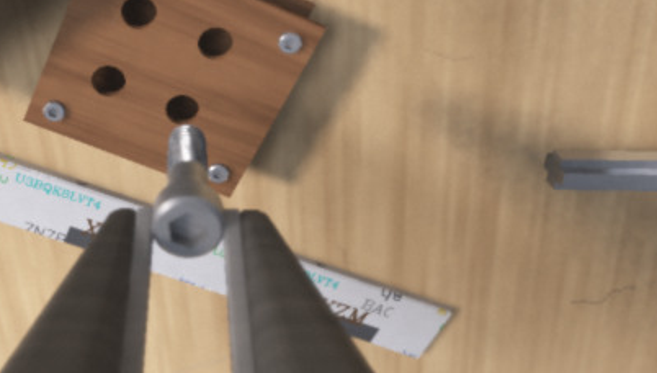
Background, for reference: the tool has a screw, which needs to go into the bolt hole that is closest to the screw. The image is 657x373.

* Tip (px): (187, 140)
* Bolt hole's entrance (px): (215, 43)
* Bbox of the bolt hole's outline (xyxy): [197, 27, 233, 59]
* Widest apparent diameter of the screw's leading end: 37 px
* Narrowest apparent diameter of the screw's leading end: 33 px
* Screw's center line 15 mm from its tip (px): (187, 194)
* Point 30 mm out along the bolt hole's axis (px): (221, 118)
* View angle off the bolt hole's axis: 24.2°
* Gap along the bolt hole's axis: 36.3 mm
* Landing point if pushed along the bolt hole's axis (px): (188, 45)

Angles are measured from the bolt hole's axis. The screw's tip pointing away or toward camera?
away

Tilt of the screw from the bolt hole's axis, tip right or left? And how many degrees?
0.6° left

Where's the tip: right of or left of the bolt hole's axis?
Left
